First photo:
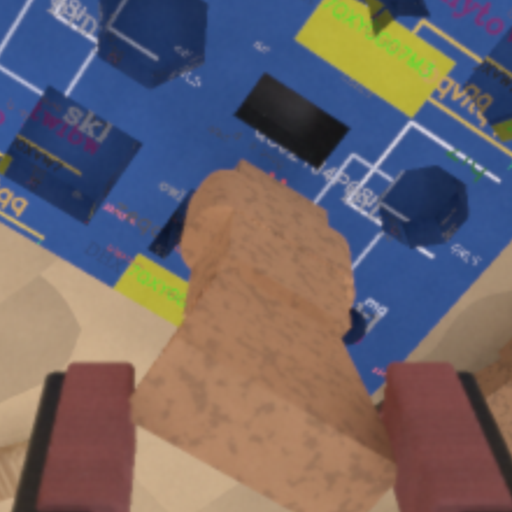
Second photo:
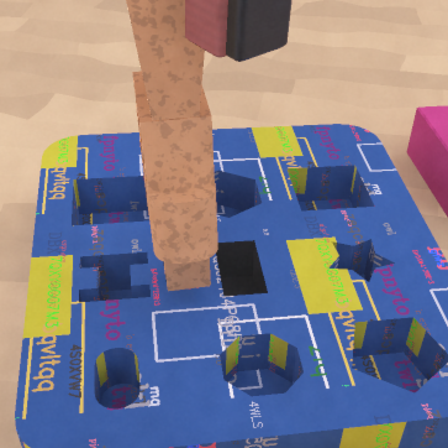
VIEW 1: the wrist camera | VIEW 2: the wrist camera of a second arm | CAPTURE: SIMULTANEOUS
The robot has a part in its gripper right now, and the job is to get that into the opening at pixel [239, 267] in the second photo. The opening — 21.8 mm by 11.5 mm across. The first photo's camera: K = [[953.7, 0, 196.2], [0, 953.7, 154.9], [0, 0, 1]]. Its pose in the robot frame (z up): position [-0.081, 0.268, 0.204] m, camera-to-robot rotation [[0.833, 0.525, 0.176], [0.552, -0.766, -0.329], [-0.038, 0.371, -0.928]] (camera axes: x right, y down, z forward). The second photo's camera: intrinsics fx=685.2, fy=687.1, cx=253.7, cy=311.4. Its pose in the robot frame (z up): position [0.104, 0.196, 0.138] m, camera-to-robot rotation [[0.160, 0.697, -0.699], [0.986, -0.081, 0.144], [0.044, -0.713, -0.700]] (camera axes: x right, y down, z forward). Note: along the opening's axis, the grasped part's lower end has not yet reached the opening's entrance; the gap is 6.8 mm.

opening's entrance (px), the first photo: (292, 121)
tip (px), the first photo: (270, 202)
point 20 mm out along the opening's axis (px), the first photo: (297, 158)
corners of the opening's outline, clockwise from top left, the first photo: (264, 71), (351, 128), (318, 170), (232, 115)
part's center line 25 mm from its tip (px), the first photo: (268, 261)
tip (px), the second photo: (184, 263)
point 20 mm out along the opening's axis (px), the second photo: (242, 205)
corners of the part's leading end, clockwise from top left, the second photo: (161, 242), (199, 237), (209, 286), (168, 291)
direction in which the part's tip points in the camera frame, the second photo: [0.00, 0.73, 0.68]
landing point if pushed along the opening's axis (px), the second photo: (185, 283)
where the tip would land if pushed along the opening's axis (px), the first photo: (269, 189)
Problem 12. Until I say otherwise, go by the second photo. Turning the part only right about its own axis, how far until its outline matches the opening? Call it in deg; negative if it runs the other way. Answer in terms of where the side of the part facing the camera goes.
-2
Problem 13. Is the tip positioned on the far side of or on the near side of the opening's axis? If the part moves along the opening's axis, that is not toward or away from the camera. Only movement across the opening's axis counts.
near side
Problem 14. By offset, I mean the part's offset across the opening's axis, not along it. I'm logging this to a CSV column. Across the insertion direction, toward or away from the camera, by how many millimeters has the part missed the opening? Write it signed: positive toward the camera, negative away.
6.6
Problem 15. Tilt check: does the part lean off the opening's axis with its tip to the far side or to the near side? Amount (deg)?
near side, 2 deg
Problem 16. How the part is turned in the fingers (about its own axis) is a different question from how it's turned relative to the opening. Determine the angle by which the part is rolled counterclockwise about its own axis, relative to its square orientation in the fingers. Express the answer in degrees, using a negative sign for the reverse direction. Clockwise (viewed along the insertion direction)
-32
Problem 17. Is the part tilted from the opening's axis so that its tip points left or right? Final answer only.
right
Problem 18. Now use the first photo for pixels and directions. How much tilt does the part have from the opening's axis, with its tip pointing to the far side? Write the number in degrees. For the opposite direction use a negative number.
0
